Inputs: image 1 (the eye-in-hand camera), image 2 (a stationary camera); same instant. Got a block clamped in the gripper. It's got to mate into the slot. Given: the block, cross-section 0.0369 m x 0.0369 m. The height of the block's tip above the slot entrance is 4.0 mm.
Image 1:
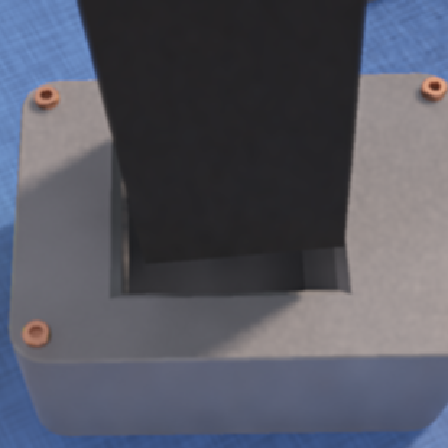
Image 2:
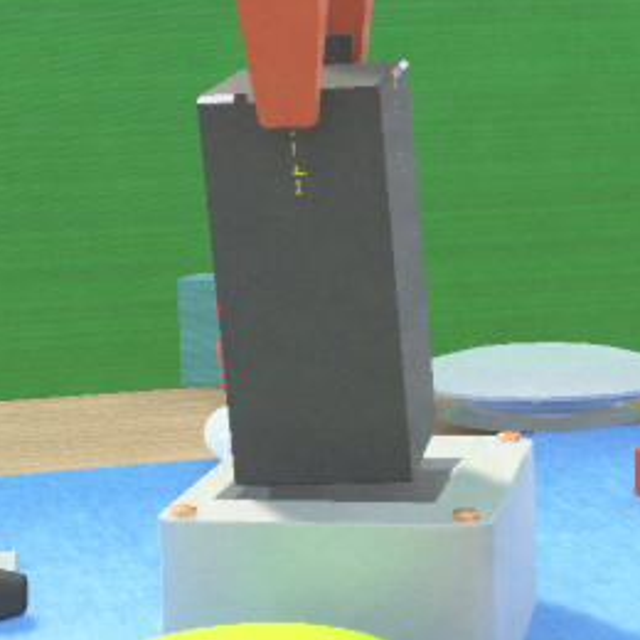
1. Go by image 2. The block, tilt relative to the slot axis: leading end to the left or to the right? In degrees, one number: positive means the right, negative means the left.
+3
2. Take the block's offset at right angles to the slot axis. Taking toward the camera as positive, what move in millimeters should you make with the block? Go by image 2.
2.6 mm
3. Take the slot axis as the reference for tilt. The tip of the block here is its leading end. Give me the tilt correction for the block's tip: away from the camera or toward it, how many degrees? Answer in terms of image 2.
Toward the camera, 7°
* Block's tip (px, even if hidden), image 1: (239, 178)
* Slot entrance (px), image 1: (225, 196)
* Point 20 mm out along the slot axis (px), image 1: (232, 126)
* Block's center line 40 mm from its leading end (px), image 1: (225, 6)
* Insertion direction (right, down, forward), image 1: [0.02, 0.37, 0.93]
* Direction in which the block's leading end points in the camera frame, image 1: [0.15, 0.40, 0.91]
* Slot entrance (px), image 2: (343, 477)
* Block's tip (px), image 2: (339, 456)
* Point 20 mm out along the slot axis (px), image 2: (340, 383)
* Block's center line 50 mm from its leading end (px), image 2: (318, 225)
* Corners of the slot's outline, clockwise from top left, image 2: (223, 497), (268, 457), (454, 459), (426, 500)
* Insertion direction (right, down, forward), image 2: [0.03, 1.00, 0.06]
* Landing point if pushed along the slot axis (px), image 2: (339, 475)
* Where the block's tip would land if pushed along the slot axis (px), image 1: (237, 191)
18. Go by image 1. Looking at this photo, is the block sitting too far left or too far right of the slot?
It's sitting too far right.
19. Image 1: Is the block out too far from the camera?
Yes
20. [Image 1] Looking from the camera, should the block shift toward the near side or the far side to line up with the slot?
Near side
